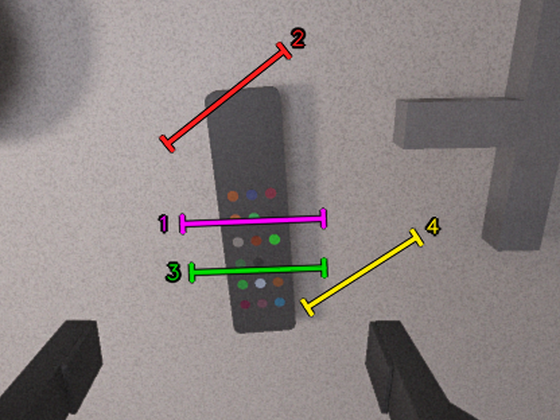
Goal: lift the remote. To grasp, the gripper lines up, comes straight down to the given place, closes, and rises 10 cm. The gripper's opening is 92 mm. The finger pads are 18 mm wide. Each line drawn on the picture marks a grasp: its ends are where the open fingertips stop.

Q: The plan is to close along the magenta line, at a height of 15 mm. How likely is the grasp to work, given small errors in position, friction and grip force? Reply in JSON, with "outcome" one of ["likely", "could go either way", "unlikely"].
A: {"outcome": "likely"}
